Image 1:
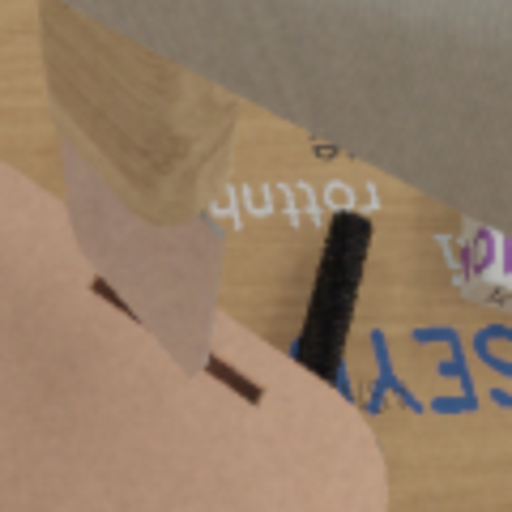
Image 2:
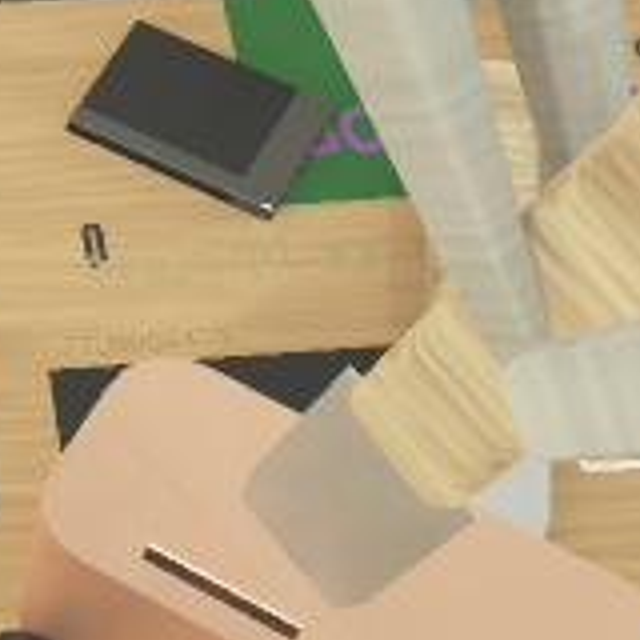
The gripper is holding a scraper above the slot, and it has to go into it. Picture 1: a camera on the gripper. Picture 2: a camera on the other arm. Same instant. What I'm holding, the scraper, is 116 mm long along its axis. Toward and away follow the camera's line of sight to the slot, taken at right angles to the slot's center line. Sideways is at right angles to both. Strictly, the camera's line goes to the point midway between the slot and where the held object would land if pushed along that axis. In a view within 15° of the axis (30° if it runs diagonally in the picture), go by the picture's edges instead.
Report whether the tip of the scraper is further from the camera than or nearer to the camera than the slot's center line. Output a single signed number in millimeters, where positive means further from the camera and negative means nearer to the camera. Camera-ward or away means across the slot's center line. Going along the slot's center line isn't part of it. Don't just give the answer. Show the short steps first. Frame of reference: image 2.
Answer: Image 2: bottom at (288,554), slot at (220,591)
Image 1: bottom at (133,310), slot at (174,337)
Let g be the gap along the axis, d the offset away from image 2's camera, and s the offset to the right in image 2
s ≈ 7.1 mm
In image 2 it looks 9.3 mm out along the axis: 0.48 g + 0.88 d - 0.02 s = 9.3
In image 1 it looks -0.9 mm out along the axis: 0.32 g - 0.93 d - 0.18 s = -0.9
Solving: g = 12.5 mm, d = 3.9 mm
Answer: 3.9
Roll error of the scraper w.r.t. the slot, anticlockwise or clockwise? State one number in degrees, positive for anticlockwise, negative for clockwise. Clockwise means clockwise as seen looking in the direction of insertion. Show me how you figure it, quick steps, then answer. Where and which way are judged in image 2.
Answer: Across its bottom, its midline runs from (243,500) to (333,607)
Matched to the slot, that would run from (229,515) to (346,592)
So it's rolled about 19° clockwise
Answer: -19
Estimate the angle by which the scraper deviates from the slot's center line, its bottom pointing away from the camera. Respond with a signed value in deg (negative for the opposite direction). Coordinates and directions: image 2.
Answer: 2
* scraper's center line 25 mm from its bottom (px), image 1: (135,222)
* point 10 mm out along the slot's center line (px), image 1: (189,317)
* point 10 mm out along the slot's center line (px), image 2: (233,562)
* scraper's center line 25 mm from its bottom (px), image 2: (357,492)
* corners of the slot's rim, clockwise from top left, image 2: (149,545), (300,627), (293,639), (141,556)
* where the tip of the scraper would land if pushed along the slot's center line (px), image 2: (270,590)
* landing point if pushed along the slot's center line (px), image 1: (119,335)
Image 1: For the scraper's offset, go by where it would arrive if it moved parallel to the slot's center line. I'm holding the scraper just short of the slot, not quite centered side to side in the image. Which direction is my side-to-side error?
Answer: Leftward.
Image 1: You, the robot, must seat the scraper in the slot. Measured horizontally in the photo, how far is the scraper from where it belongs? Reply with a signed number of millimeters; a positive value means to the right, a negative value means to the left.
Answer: -8.1 mm
